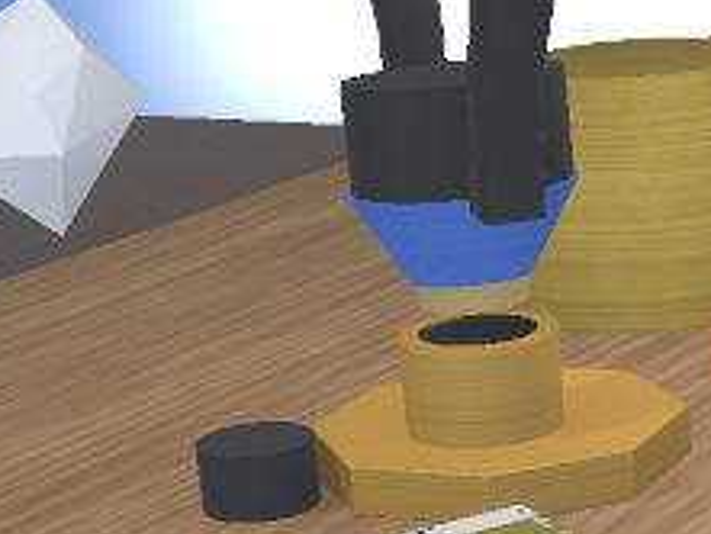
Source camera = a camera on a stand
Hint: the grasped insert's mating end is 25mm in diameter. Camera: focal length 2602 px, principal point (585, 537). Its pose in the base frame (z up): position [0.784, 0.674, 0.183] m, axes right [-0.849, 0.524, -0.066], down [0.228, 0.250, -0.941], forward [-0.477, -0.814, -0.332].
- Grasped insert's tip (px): (474, 302)
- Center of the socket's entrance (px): (478, 329)
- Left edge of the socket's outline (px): (420, 334)
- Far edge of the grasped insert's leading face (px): (473, 292)
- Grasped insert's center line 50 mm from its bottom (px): (452, 79)
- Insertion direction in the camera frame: [0.07, 0.94, 0.33]
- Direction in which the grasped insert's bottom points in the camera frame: [0.08, 0.96, 0.28]
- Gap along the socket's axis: 5.9 mm
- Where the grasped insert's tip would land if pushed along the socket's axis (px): (476, 327)
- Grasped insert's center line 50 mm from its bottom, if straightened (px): (456, 80)
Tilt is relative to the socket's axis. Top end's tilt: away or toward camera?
away
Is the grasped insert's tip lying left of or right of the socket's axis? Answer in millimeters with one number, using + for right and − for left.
-0.3
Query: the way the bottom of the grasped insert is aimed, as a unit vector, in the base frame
[0.01, 0.05, -1.00]
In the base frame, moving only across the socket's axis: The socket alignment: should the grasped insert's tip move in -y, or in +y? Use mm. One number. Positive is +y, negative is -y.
+1.6
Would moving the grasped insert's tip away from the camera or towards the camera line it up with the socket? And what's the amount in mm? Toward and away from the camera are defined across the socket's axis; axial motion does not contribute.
Unclear from this view: somewhere between 12.0 mm towards and 1.0 mm away. I'd look again from closer, or from another side.
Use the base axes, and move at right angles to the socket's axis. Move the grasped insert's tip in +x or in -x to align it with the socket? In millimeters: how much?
+x, 0.5 mm
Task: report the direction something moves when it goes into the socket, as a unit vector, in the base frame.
[0.00, 0.00, -1.00]
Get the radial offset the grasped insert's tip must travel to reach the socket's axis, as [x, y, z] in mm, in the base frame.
[0.5, 1.6, 0.0]
